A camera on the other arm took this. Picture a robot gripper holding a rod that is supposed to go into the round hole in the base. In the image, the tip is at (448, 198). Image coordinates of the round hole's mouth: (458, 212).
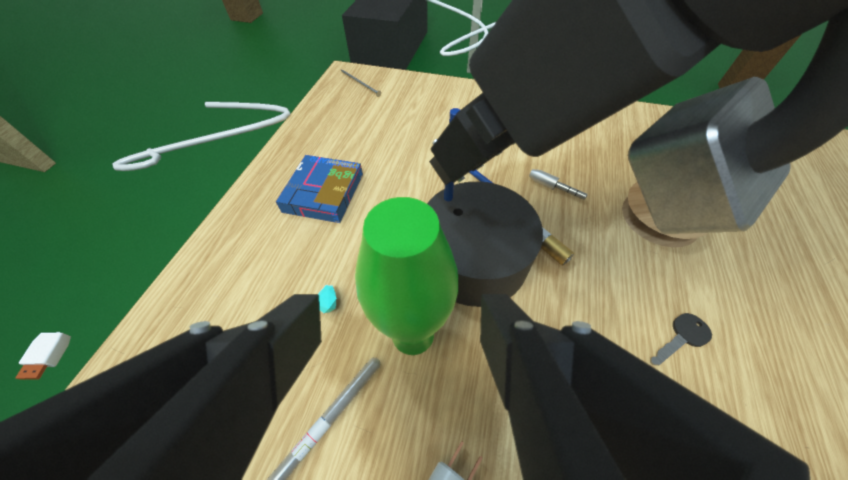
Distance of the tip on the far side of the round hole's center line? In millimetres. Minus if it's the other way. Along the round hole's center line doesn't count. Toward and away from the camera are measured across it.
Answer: 5
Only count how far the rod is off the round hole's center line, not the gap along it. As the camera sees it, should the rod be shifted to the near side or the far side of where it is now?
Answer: the near side
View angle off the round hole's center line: 40°
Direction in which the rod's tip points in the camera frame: [0.00, 0.57, 0.82]
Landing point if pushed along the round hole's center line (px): (447, 206)
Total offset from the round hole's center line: 10 mm
